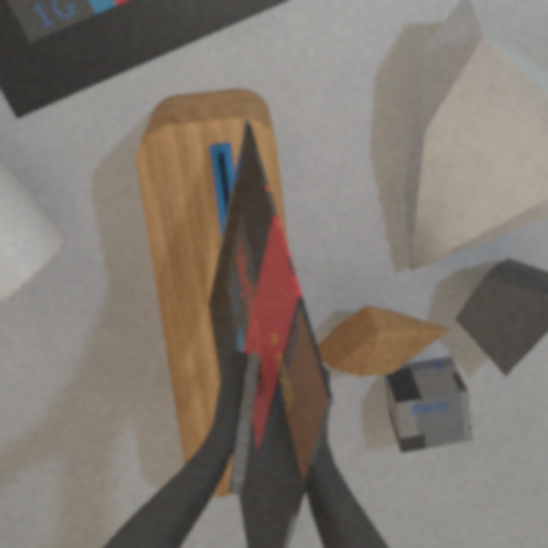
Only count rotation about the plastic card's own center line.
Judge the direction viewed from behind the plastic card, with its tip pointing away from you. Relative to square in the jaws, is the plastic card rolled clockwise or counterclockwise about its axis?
Clockwise
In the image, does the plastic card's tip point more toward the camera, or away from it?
Away
